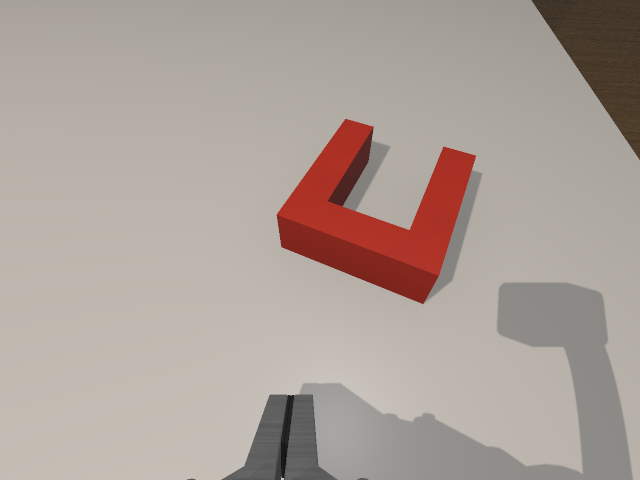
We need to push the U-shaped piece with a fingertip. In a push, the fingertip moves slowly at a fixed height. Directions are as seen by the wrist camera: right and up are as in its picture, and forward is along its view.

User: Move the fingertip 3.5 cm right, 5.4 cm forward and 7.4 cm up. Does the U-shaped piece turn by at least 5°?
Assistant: No
